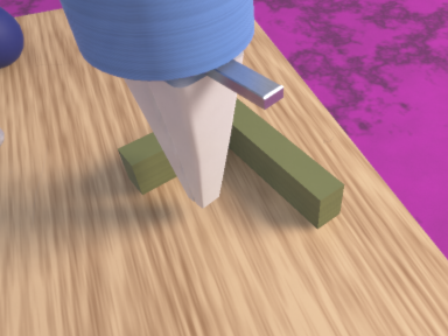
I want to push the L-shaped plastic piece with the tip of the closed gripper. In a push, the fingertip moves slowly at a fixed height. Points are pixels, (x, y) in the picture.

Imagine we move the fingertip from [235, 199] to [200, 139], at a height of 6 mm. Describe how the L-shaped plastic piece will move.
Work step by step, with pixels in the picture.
In the picture, it goes mostly up.
The center of mass is at [235, 153]. Projected to the push's height, it's at [236, 162].
The push's line passes left of the center of mass.
Pushing up, left of the center of mass, turns it clockwise.
Answer: It slides, and turns clockwise by about 10° (seen from above).
